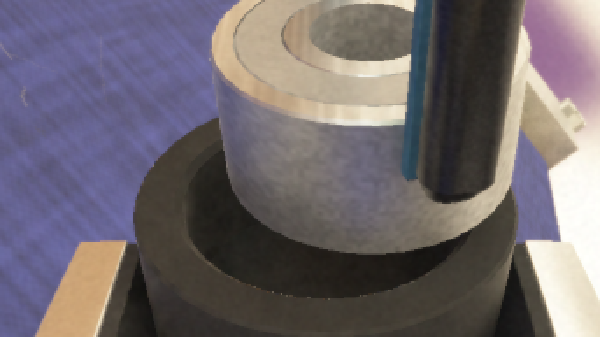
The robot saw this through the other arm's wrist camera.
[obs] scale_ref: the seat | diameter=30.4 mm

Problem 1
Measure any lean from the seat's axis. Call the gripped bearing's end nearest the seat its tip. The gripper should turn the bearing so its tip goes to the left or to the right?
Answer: So the tip goes to the left.

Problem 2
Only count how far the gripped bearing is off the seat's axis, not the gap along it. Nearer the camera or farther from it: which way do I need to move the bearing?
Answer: Nearer the camera.

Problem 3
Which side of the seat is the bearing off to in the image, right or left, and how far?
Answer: Right, 5 mm

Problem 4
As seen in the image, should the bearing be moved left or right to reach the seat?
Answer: Left

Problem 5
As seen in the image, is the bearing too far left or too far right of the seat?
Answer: Too far right

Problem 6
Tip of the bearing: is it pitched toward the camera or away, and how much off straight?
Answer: Away, 3°
